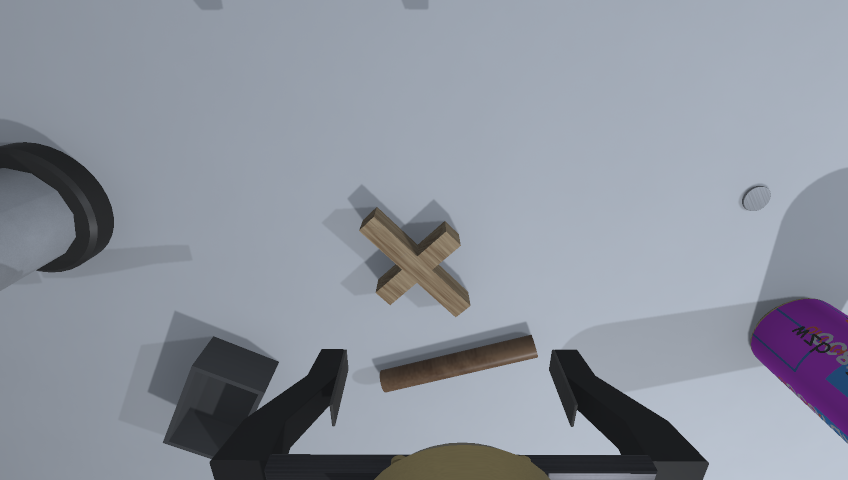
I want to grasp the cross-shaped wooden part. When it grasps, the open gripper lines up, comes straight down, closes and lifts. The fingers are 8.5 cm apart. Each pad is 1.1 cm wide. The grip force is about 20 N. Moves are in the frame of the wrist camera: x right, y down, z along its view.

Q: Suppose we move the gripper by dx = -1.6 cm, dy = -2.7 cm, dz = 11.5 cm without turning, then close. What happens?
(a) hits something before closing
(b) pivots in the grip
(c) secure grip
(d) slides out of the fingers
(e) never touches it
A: e

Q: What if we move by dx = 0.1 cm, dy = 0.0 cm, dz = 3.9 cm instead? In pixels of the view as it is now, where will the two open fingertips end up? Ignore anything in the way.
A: (362, 337) and (528, 338)

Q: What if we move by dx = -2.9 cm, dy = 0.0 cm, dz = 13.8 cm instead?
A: (341, 307) and (455, 307)

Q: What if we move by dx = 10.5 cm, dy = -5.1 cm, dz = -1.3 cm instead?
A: (609, 238) and (828, 238)

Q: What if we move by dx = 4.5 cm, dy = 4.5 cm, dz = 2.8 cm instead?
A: (450, 435) and (625, 435)
